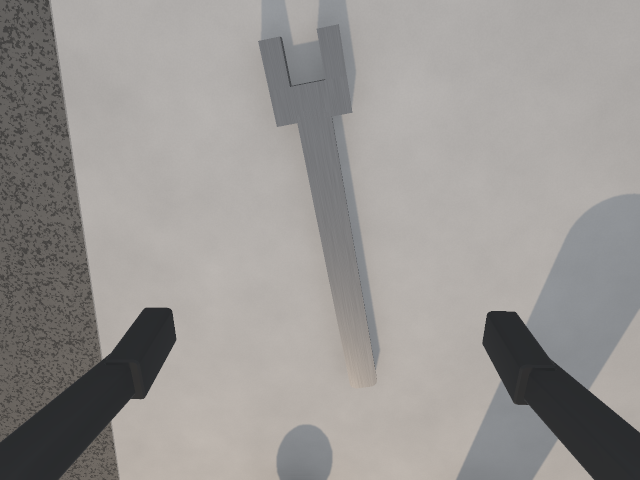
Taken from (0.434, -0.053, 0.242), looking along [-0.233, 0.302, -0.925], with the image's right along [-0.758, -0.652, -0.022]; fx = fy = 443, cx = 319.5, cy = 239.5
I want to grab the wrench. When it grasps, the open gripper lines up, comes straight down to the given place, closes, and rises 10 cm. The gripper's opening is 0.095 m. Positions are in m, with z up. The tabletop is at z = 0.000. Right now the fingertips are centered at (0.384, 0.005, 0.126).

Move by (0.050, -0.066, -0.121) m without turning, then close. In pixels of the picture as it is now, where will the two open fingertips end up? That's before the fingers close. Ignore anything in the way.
(243, 43) and (437, 43)

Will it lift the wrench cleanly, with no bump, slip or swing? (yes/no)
no

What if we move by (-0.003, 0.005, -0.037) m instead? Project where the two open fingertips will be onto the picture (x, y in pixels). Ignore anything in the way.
(204, 285) and (448, 287)

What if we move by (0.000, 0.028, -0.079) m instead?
(195, 271) and (389, 273)
